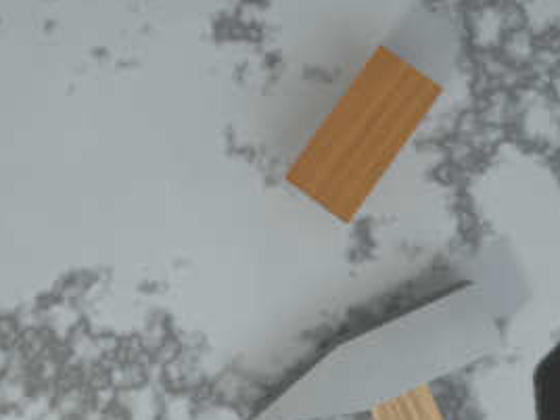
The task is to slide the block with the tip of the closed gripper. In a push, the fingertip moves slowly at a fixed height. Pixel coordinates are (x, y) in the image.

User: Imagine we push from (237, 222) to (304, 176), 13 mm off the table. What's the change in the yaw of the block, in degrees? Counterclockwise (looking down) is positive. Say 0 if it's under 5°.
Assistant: 0
